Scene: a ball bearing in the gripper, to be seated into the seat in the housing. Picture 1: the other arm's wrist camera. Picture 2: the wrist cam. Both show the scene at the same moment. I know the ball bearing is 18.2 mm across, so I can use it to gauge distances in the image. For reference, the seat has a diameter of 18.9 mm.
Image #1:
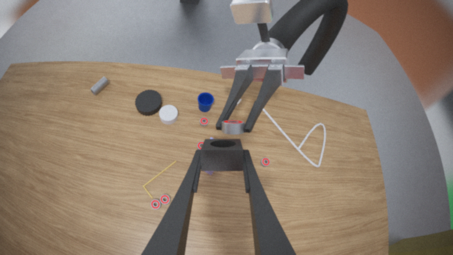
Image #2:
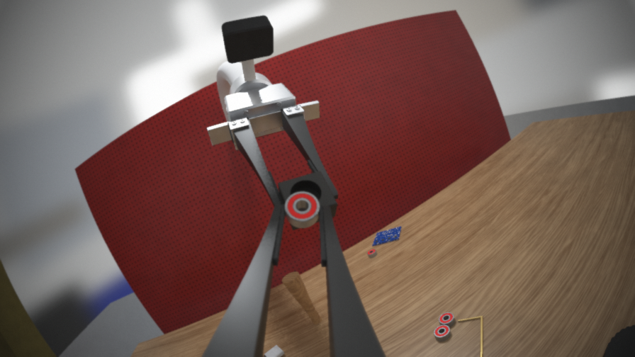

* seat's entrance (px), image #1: (223, 143)
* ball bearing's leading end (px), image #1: (233, 131)
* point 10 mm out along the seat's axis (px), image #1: (222, 130)
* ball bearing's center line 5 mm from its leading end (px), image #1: (233, 125)
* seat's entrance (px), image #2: (305, 192)
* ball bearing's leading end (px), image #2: (302, 213)
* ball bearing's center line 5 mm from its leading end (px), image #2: (302, 208)
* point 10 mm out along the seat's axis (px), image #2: (305, 182)
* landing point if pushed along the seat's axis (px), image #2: (302, 217)
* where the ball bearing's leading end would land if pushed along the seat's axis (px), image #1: (233, 138)

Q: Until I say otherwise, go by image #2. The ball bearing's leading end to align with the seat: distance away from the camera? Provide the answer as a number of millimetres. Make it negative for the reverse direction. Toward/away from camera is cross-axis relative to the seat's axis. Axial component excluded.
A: 17.1

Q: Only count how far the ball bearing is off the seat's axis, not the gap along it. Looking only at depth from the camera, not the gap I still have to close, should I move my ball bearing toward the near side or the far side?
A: Toward the far side.

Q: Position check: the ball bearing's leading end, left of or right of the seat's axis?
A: left
